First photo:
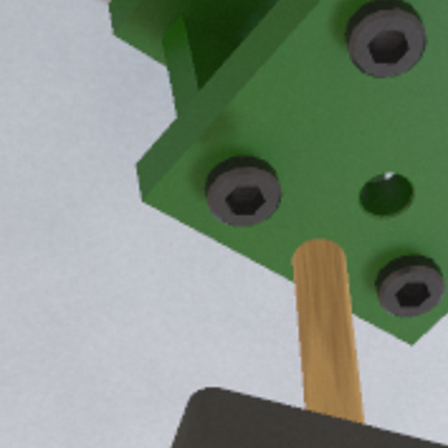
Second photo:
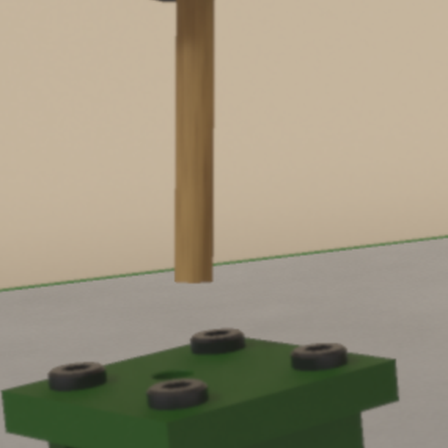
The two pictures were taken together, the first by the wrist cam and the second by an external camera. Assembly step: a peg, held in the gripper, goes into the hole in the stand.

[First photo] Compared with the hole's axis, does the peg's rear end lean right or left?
Left

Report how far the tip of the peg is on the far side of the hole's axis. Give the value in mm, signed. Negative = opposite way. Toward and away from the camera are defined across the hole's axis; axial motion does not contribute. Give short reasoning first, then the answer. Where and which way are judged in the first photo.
The first photo: tip at (319, 260), hole at (386, 196)
The second photo: tip at (193, 281), hole at (172, 374)
Let g be the gap along the axis, d the offset away from the first photo's camera, and s the offset to the right in the first photo
s ≈ -6.4 mm
In the first photo it looks 3.1 mm out along the axis: 0.66 g + 0.75 d + 0.03 s = 3.1
In the second photo it looks 9.5 mm out along the axis: 0.98 g - 0.21 s = 9.5
Solving: g = 8.3 mm, d = -2.9 mm
=> -2.9

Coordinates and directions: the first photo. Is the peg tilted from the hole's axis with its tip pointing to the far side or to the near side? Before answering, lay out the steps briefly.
Tip at (319, 260)
10 mm back along its center line: (327, 346)
If it were straight, that would be at (342, 353)
The difference has a component of 9.8 px to the near side
At about 9.89 px/mm, that's 9.8 / 9.89 = 1.0 mm
Its rear end leans asin(1.0 / 10) = 6° that way, so its tip points to the far side
=> Far side
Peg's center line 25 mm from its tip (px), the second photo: (195, 43)
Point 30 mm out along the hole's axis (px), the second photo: (144, 84)
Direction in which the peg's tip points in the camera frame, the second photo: [-0.02, 1.00, 0.05]
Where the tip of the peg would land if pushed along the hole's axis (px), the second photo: (201, 359)
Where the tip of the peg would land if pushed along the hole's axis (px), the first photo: (301, 189)

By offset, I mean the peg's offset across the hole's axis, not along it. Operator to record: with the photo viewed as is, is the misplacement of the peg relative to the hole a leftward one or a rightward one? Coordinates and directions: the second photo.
Rightward

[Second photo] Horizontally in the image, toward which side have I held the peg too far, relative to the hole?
The right.

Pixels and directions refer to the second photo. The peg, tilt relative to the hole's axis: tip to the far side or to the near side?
Near side

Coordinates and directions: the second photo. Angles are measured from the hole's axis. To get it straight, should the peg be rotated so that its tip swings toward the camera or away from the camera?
Away from the camera
